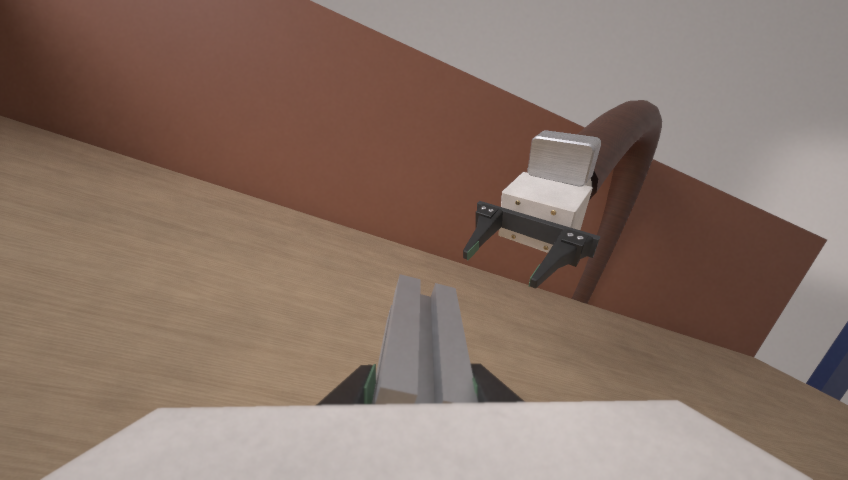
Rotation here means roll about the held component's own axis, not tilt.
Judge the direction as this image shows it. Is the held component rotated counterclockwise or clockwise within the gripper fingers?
clockwise
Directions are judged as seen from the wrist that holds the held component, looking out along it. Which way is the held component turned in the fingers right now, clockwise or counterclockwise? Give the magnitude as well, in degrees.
15.7° clockwise
